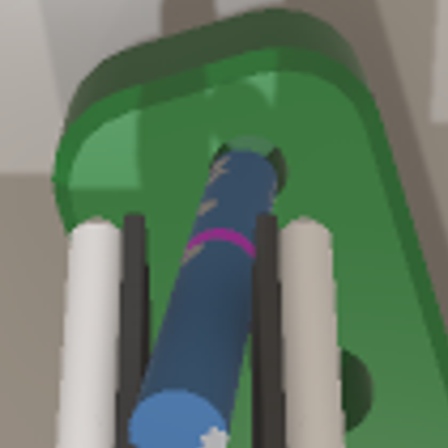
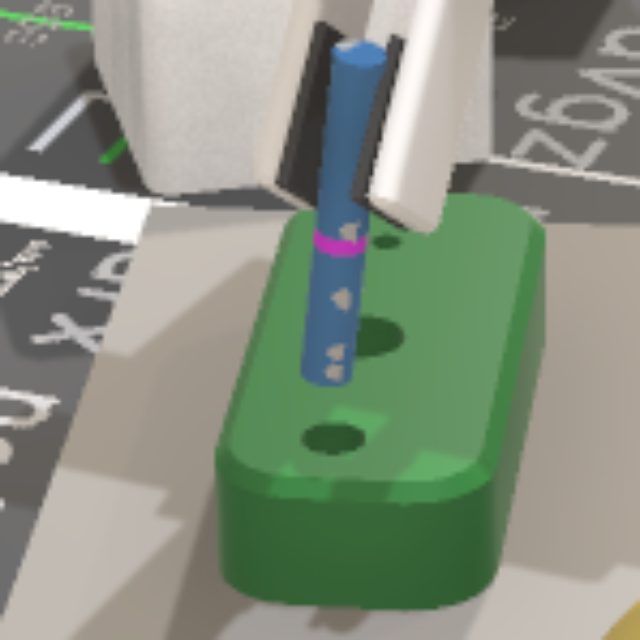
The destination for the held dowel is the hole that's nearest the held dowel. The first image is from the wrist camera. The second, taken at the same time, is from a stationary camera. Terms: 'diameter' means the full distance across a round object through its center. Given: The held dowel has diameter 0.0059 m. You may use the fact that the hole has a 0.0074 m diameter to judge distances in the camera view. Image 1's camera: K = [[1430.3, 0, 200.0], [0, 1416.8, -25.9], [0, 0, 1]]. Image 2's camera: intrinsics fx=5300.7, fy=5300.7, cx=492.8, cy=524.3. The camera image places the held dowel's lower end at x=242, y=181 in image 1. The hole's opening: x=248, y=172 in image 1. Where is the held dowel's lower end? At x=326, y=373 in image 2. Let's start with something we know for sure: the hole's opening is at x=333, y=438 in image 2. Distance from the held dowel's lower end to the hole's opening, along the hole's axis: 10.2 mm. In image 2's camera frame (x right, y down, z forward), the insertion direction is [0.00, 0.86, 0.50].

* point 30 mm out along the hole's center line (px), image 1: x=261, y=323
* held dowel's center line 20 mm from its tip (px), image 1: x=216, y=283
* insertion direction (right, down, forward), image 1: [0.00, -0.24, 0.97]
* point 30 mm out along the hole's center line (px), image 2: x=328, y=199
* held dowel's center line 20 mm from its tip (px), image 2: x=342, y=217
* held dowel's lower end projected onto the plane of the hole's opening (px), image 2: x=328, y=452
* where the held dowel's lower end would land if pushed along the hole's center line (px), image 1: x=239, y=140
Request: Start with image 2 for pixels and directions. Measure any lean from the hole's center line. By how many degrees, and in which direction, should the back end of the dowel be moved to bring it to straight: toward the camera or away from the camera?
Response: 3°, away from the camera
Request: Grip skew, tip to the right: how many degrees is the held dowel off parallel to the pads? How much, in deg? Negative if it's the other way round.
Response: -7
